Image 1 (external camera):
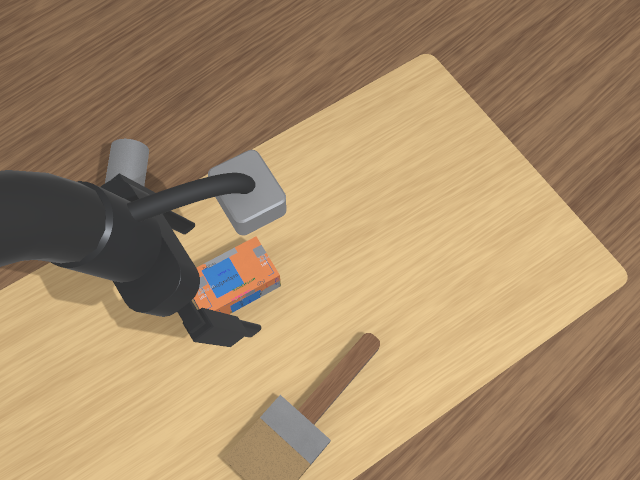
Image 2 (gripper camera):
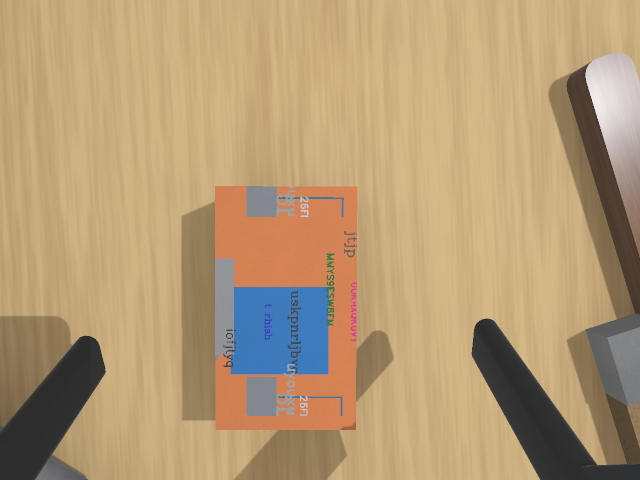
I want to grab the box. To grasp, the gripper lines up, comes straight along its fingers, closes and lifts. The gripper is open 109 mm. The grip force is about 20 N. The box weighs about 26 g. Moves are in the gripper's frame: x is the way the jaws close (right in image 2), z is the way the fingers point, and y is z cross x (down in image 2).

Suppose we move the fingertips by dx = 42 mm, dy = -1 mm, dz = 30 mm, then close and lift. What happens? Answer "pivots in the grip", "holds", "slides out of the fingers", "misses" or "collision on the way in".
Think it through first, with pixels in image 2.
Open fingertips: (256, 296) and (559, 283)
Their height above the table: 11 mm
Way in: a finger hits the box at (239, 348).
Answer: collision on the way in

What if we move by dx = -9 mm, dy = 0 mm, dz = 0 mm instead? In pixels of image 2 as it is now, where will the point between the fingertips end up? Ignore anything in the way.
(258, 347)
